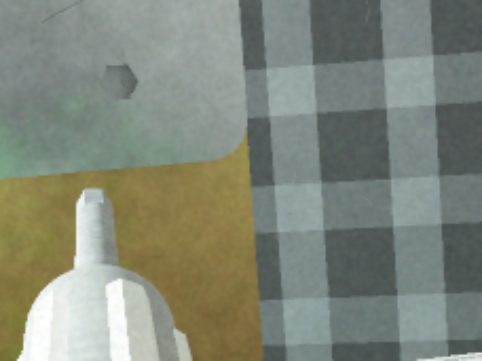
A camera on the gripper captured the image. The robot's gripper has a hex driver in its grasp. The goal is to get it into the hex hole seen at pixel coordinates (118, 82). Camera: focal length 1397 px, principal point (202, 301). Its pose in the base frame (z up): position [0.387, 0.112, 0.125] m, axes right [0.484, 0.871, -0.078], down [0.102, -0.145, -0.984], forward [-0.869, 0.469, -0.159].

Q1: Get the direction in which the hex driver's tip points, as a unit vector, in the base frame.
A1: [-0.90, 0.42, 0.12]
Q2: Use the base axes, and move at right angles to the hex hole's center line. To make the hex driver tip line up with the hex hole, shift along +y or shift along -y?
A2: +y
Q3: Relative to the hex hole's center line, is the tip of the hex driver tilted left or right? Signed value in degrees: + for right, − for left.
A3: +2
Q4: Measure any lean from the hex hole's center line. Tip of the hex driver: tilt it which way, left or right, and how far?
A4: 2° to the left
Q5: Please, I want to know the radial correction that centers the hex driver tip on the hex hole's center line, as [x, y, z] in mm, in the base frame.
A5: [2.0, 4.9, 15.6]
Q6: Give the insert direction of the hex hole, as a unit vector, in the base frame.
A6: [-0.93, 0.38, 0.00]
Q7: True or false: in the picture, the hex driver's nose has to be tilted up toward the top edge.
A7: False
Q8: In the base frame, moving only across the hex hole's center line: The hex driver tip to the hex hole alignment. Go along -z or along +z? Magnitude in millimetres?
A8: +z, 15.6 mm
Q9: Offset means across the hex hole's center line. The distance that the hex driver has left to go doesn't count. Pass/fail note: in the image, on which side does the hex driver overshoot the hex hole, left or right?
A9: Left
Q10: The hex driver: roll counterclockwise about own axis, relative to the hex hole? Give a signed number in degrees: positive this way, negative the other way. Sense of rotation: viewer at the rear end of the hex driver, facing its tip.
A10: -2
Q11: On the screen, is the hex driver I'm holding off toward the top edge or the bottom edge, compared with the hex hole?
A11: bottom
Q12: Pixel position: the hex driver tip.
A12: (94, 203)
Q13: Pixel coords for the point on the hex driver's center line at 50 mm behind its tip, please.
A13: (99, 309)
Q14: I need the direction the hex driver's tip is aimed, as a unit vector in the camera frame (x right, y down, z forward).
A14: [-0.08, -0.27, 0.96]
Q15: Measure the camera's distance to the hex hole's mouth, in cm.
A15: 19.6 cm
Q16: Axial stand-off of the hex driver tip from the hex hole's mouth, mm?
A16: Unclear from nearly end-on: probably 0 to 14 mm. A look from the side would settle it.
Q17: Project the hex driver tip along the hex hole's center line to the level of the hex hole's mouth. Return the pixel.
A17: (90, 197)
